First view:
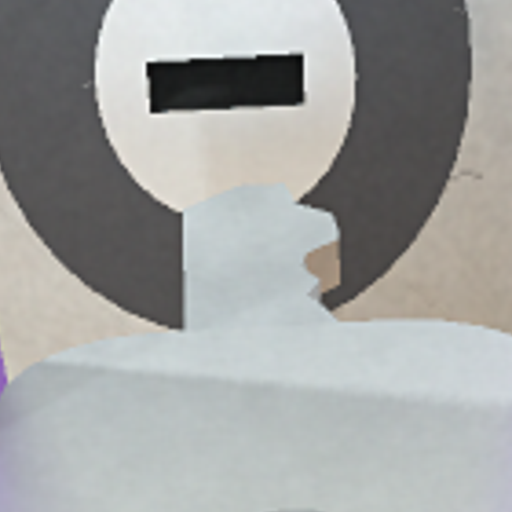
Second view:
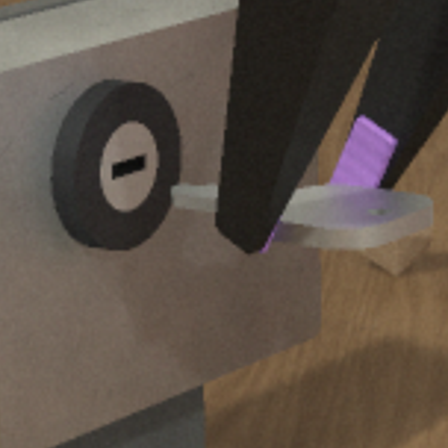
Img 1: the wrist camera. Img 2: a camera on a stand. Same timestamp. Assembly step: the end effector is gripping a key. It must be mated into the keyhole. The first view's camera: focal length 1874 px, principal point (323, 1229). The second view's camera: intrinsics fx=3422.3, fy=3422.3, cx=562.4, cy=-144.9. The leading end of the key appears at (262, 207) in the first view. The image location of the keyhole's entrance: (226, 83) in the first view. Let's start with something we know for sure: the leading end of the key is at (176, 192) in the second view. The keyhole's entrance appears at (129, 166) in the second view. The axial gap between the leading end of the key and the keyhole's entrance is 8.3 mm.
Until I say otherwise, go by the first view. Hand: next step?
Move the key 1.4 mm to the left and 3.6 mm toward the viewer. Then push it straight in.

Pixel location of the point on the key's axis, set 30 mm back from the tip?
(285, 464)

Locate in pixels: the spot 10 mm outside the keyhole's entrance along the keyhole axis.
(229, 145)

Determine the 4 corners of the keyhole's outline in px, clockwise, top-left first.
(145, 61), (303, 52), (304, 104), (150, 113)

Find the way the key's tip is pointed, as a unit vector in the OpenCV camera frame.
[-0.05, -0.73, 0.68]

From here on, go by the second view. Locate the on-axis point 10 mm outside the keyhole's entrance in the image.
(178, 173)

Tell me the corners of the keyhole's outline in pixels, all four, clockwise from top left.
(111, 164), (145, 153), (146, 168), (112, 179)

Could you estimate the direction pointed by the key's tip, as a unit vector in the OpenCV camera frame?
[-0.85, -0.06, 0.53]

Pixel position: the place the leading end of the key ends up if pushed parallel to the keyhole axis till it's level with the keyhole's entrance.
(135, 186)

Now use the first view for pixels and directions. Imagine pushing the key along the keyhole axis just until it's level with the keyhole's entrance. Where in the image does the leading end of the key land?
(257, 153)

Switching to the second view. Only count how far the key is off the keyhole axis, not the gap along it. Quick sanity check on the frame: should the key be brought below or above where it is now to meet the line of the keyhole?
Above

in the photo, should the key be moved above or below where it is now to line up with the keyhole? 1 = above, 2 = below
1
